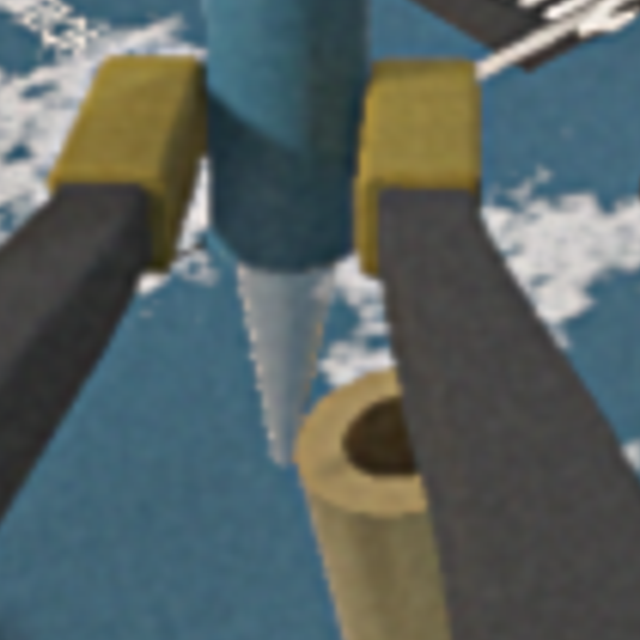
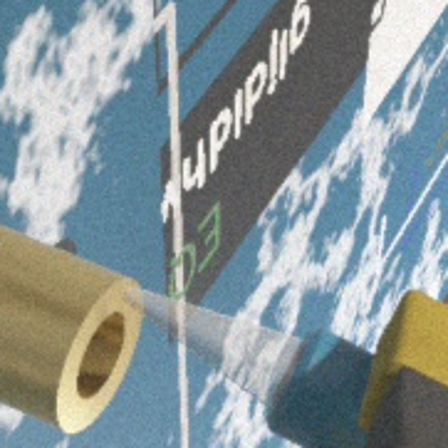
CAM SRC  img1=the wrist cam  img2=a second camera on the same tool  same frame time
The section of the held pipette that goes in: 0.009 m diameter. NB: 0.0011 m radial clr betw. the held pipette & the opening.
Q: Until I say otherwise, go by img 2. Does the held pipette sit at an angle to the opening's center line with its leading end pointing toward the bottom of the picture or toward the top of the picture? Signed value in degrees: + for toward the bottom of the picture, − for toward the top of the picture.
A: -4

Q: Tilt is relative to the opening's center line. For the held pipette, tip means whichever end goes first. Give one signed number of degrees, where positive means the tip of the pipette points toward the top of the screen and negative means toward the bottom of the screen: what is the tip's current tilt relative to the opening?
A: 4

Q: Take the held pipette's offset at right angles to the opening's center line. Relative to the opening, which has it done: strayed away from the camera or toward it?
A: toward

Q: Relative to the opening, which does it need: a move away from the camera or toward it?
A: away

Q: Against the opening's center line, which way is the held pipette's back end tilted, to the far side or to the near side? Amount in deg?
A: 19° to the far side

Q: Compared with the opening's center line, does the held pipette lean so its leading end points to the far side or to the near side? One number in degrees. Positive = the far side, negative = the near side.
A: -19

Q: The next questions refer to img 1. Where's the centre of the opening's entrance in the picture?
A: [402, 435]

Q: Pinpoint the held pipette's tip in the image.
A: [284, 461]

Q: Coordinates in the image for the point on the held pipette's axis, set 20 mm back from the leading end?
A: [286, 250]

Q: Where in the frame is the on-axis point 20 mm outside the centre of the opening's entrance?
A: [363, 262]

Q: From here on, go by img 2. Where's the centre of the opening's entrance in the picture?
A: [101, 356]

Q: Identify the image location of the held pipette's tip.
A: [126, 292]

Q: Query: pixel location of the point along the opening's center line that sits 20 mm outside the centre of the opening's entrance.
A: [255, 421]

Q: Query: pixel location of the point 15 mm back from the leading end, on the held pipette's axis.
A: [246, 353]

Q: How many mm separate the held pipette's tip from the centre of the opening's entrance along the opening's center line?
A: 2.6 mm

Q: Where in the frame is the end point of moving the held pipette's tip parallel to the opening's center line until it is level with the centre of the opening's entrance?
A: [105, 283]

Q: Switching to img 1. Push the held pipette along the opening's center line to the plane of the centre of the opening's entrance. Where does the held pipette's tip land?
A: [290, 482]

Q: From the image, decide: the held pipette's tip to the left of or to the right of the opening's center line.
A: Left
